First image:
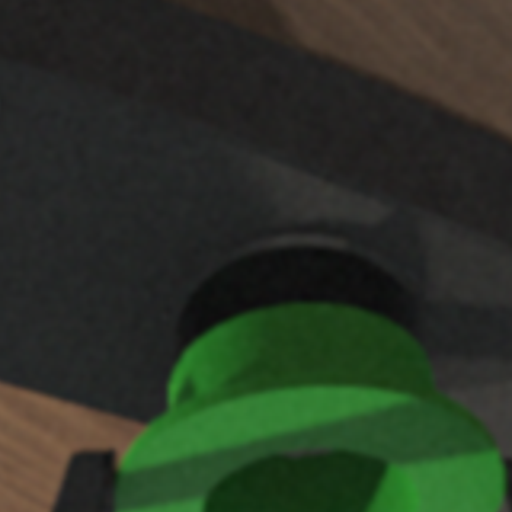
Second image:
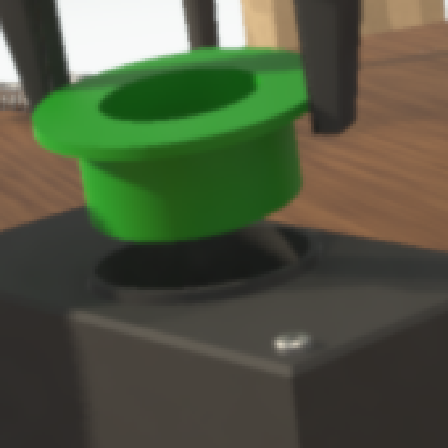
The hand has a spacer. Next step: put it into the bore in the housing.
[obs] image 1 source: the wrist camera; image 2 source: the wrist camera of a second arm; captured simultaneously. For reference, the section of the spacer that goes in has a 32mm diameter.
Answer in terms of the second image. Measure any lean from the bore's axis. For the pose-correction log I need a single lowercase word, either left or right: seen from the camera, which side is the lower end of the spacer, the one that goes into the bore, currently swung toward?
right
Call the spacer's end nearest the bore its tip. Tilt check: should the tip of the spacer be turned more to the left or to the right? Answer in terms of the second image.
left
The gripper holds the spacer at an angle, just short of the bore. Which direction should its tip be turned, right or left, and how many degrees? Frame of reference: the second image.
Left, 2 degrees
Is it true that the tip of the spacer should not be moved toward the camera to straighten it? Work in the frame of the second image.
No
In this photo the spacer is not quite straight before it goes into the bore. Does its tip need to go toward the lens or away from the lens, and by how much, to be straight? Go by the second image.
Toward the lens, 7°
